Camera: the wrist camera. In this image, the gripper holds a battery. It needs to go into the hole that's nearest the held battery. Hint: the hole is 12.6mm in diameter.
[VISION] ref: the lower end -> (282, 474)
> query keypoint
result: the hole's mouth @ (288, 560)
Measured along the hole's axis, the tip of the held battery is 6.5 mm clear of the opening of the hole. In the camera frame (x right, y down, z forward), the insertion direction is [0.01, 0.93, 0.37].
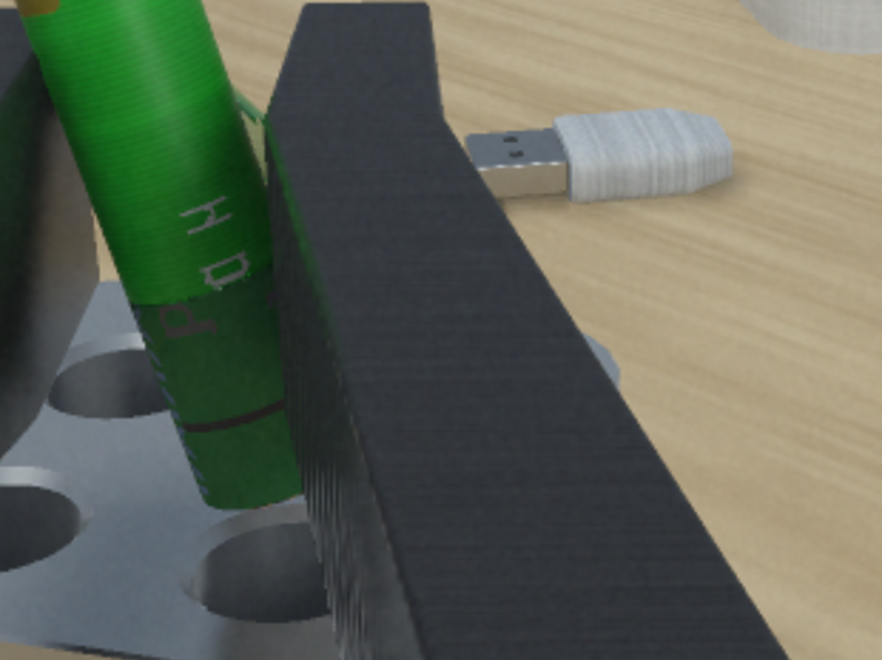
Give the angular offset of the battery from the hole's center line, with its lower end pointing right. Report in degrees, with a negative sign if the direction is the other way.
15

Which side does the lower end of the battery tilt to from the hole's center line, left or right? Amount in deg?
15 deg right

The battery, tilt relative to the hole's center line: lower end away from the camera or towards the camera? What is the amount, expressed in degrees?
8 deg towards

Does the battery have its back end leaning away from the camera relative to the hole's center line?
Yes

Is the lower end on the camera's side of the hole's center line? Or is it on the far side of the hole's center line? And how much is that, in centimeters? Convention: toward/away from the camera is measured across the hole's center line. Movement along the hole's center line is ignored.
0.00 cm

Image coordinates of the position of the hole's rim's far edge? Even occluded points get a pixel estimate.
(285, 511)

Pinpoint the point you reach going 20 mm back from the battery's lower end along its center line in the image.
(178, 189)

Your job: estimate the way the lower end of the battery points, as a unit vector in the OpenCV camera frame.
[0.29, 0.92, 0.26]

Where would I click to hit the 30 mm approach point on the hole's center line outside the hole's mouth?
(256, 133)

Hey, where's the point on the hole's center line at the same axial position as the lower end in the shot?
(282, 473)

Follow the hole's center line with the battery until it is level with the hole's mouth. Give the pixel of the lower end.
(288, 560)
